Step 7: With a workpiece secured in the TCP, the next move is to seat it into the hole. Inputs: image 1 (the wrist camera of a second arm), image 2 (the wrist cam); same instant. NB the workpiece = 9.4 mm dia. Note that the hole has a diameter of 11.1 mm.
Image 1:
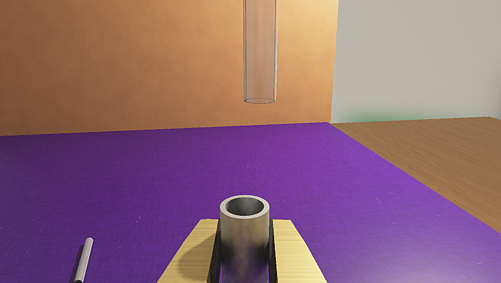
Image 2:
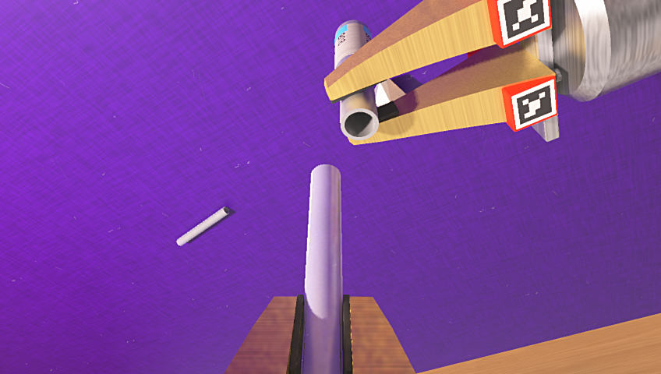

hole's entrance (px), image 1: [244, 206]
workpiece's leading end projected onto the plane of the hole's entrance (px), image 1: [259, 189]
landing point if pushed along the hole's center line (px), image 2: [327, 125]
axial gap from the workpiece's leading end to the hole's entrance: 28.3 mm
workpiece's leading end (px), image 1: [259, 100]
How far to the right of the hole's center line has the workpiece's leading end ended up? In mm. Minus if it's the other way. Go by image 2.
-11.9
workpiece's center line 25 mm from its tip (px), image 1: [260, 8]
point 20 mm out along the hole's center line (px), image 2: [362, 158]
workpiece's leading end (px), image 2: [325, 175]
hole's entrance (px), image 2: [359, 124]
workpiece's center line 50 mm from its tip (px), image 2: [323, 314]
